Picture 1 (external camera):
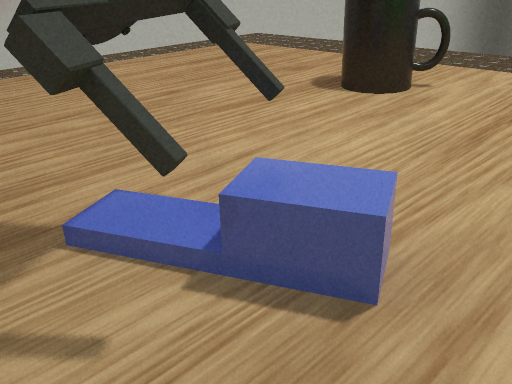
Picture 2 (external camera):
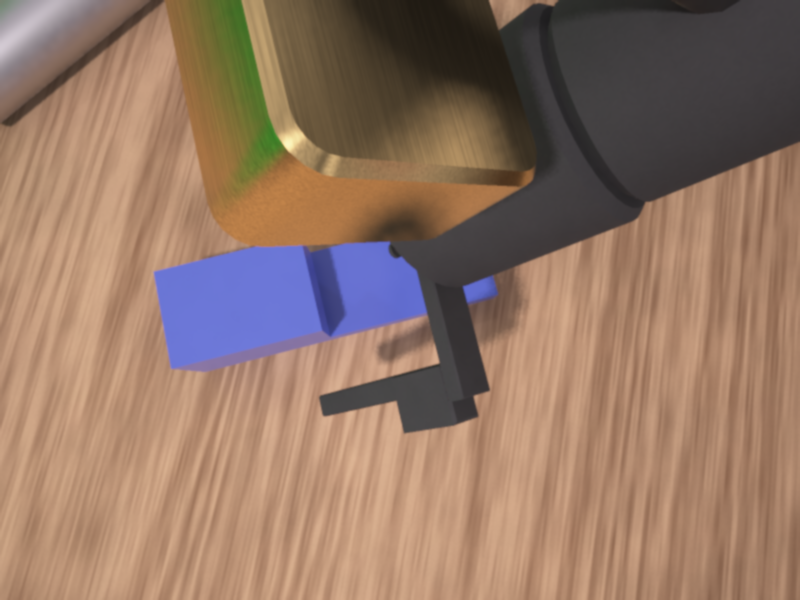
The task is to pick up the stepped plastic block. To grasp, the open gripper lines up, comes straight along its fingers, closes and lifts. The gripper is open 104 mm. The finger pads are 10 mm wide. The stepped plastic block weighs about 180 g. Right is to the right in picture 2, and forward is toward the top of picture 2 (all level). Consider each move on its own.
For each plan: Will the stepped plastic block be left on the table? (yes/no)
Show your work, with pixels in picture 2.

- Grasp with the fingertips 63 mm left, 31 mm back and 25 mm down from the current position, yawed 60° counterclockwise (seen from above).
Open fingertips: [68, 319] and [278, 384]
Their height above the table: 43 mm
Way in: clear.
The fingers overlap it by 5 mm from their tips.
They meet a corner or a slope.
That's too steep for friction to hold.
Answer: yes

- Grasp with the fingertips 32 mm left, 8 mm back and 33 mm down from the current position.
Open fingertips: [228, 204] and [267, 409]
Their height above the table: 34 mm
Way in: clear.
The fingers overlap it by 17 mm from their tips.
Width at the pads: 47 mm
Once gripped, the pads press on it head-on.
Weight: about 180 g
Center of mass: [293, 298]
The pads can hold that.
Answer: no

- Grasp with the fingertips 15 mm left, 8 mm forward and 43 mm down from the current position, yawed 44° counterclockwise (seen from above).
Open fingertips: [206, 224] and [373, 332]
Their height above the table: 24 mm
Way in: clear.
The fingers overlap it by 25 mm from their tips.
They meet a corner or a slope.
That's too steep for friction to hold.
Answer: yes

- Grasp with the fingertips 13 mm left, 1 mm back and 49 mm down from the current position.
Open fingertips: [275, 203] and [315, 395]
Their height above the table: 19 mm
Way in: clear.
The fingers overlap it by 23 mm from their tips.
Width at the pads: 47 mm
Once gripped, the pads press on it head-on.
Weight: about 180 g
Center of mass: [293, 298]
The pads can hold that.
Answer: no

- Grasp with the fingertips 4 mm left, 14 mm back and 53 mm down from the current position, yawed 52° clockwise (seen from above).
Open fingertips: [247, 400] and [374, 246]
Their height above the table: 14 mm
Way in: a finger hits the stepped plastic block at [382, 250].
Answer: yes

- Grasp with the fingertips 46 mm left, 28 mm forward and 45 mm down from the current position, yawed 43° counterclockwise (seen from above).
Open fingertips: [153, 187] and [313, 295]
Their height above the table: 23 mm
Way in: a finger hits the stepped plastic block at [314, 288].
Answer: yes

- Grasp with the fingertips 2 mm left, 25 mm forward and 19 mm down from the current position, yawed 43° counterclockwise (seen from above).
Open fingertips: [219, 172] and [398, 291]
Their height above the table: 49 mm
Way in: clear.
Between the pads: nothing. They close 7 mm short of it.
Answer: yes

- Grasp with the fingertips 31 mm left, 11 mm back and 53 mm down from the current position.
Open fingertips: [243, 222] and [280, 414]
Their height above the table: 15 mm
Way in: clear.
The fingers overlap it by 43 mm from their tips.
Width at the pads: 46 mm
Once gripped, the pads press on it head-on.
Weight: about 180 g
Center of mass: [293, 298]
The pads can hold that.
Answer: no
